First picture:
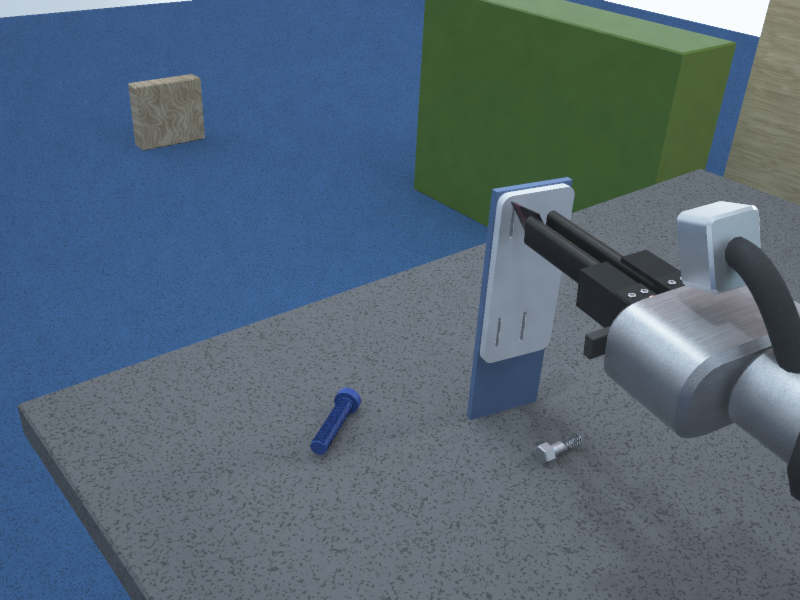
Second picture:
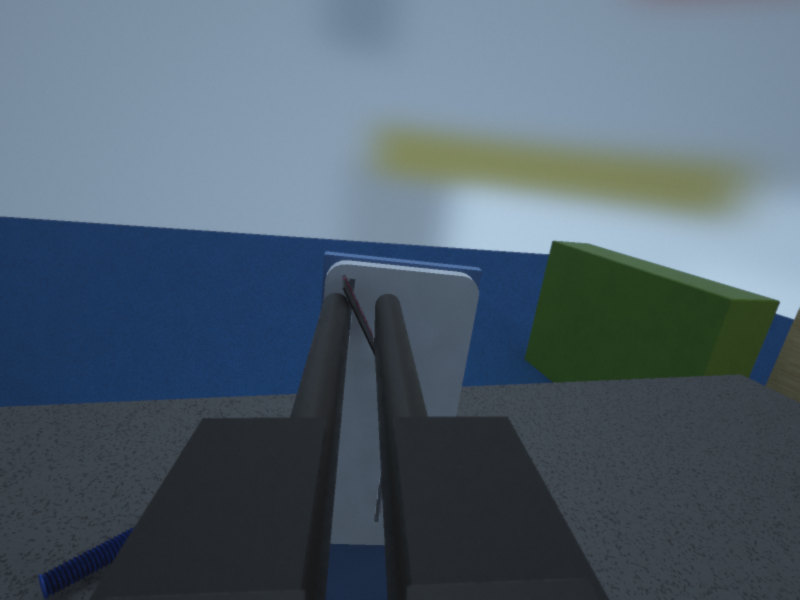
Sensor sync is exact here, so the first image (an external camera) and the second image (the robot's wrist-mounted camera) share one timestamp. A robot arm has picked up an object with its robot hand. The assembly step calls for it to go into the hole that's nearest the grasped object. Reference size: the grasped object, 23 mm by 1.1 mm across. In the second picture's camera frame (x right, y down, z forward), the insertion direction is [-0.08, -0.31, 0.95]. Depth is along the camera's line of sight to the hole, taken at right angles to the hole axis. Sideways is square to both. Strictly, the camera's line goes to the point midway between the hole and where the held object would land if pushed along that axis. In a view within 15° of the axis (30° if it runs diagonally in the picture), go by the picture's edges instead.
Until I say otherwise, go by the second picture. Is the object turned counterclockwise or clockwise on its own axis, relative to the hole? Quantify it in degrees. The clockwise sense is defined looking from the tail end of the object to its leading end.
counterclockwise, 30°
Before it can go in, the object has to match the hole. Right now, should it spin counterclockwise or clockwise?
clockwise
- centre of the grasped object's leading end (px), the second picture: [357, 304]
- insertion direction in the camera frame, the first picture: [-0.45, -0.48, 0.75]
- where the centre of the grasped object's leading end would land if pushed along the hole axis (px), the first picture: [517, 215]
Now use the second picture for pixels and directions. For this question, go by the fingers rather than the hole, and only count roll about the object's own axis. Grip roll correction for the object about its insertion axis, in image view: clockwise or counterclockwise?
clockwise
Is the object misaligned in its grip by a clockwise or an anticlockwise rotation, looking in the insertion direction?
Anticlockwise
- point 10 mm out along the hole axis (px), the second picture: [348, 320]
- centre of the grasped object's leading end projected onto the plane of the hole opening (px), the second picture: [357, 302]
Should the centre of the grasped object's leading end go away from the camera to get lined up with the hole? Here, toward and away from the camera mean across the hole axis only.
yes
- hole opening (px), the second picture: [349, 311]
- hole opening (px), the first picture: [512, 220]
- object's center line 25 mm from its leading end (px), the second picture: [359, 320]
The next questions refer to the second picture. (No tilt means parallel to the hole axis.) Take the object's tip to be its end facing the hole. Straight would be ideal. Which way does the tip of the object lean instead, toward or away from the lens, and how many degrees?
Away from the lens, 8°
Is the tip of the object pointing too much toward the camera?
No
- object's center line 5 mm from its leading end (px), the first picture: [522, 217]
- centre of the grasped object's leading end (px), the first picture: [518, 215]
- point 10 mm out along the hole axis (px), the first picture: [521, 226]
